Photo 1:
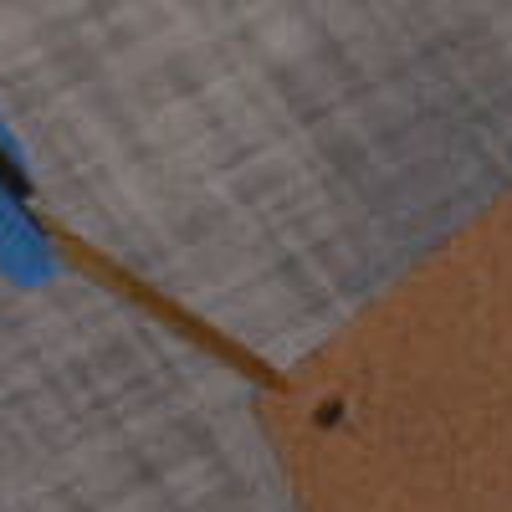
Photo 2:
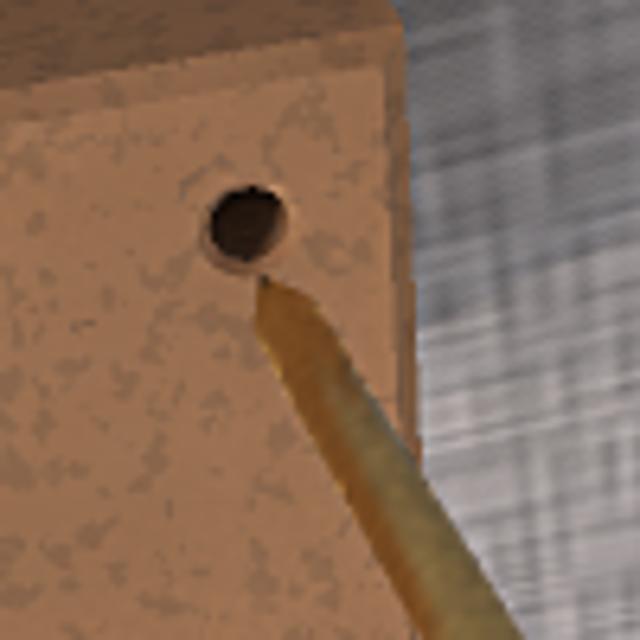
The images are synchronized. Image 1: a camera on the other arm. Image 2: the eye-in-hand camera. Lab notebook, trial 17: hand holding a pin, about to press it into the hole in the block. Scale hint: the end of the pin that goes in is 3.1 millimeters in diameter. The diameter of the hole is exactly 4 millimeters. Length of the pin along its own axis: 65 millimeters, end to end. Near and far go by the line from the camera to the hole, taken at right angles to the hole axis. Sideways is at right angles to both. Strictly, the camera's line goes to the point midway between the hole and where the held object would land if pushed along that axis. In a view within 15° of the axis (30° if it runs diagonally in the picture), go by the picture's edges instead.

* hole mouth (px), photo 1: [324, 409]
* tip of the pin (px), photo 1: [290, 392]
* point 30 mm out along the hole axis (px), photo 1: [148, 313]
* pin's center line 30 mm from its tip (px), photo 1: [101, 270]
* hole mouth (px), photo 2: [250, 228]
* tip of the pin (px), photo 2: [262, 280]
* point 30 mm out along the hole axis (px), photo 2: [364, 527]
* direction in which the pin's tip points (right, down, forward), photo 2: [-0.08, -0.52, 0.85]
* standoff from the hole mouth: 6.5 mm
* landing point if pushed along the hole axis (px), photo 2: [243, 228]
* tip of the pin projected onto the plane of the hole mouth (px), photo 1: [325, 412]
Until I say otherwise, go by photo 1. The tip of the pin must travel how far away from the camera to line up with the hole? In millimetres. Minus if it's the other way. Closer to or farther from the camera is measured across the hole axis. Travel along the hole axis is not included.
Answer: 0.3
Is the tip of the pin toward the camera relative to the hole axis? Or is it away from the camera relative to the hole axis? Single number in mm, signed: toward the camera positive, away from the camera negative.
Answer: 0.3
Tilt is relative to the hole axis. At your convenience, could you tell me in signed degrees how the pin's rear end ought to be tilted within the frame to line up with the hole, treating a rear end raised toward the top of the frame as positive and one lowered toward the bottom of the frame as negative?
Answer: -3°
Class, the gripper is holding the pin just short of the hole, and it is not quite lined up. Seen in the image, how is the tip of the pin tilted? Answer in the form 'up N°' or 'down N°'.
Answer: down 3°
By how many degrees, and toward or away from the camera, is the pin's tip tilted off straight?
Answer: 4 degrees, toward the camera.
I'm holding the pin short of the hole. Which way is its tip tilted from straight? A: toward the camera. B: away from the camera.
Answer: A
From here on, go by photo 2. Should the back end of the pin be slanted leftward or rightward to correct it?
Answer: It should be slanted leftward.
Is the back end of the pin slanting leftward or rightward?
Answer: It slants rightward.
